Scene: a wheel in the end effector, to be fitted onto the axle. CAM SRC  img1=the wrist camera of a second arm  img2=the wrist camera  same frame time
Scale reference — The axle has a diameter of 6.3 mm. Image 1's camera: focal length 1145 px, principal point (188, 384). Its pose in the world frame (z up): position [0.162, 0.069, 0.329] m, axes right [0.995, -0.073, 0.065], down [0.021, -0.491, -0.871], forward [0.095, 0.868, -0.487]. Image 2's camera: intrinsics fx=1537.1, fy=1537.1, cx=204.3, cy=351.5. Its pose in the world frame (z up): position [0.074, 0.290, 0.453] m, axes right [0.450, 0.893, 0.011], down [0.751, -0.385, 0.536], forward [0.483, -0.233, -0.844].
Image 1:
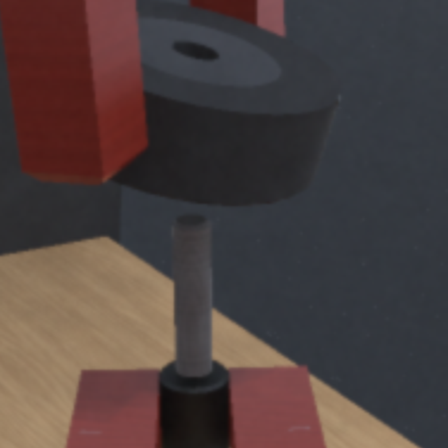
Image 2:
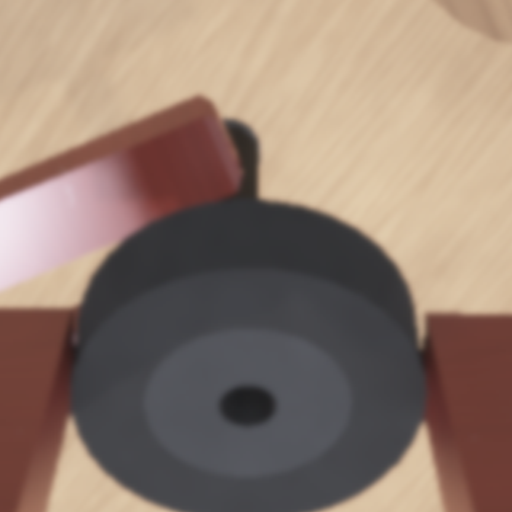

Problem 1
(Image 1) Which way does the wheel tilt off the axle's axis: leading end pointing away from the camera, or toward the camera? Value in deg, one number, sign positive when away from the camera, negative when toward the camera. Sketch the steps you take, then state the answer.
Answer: If it were straight, the wheel would be seen about 72° from end-on
It's seen about 68° from end-on
Its rear end leans 72 - 68 = 4° toward the camera, so its leading end points away from the camera
Answer: 4

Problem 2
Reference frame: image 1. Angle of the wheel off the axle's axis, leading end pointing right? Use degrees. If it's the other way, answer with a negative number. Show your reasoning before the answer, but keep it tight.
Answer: Leading end at (174, 139)
10 mm back along its center line: (188, 79)
If it were straight, that would be at (173, 76)
The difference has a component of 15.3 px right
At about 6.47 px/mm, that's 15.3 / 6.47 = 2.4 mm
Its rear end leans asin(2.4 / 10) = 14° that way, so its leading end points left
Answer: -14

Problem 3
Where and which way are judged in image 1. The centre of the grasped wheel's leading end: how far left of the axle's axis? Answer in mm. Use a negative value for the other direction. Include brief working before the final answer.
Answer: Leading end at (174, 139), axle at (191, 219)
Gap along the axis ≈ 11.5 mm
Pushed straight on, it lands at (176, 207)
Its miss has a component of 14.9 px left
Scale that way ≈ 6.18 px/mm
Offset = 14.9 / 6.18 = 2.4 mm
Answer: 2.4

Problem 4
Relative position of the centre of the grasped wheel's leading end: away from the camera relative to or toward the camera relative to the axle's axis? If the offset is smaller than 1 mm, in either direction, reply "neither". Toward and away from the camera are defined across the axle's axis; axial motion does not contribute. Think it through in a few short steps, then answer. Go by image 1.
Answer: Image 1: leading end at (174, 139), axle at (191, 219)
Image 2: leading end at (246, 330), axle at (217, 320)
Let g be the gap along the axis, d the offset away from image 1's camera, and s the offset to the right in image 1
s ≈ -2.4 mm
In image 1 it looks 12.7 mm out along the axis: 0.93 g + 0.37 d = 12.7
In image 2 it looks 4.1 mm across the axis (right is positive): 0.9 d + 0.43 s = 4.1
Solving: g = 11.4 mm, d = 5.7 mm
Answer: away

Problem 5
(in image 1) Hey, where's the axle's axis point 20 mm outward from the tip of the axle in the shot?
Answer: (189, 96)

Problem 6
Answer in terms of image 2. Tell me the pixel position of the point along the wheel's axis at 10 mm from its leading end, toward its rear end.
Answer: (247, 381)

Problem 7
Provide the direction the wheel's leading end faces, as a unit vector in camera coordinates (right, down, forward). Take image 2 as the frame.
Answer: [0.01, -0.68, 0.74]

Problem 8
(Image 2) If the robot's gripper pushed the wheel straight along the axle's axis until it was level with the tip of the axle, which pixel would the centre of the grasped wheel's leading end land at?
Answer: (247, 293)
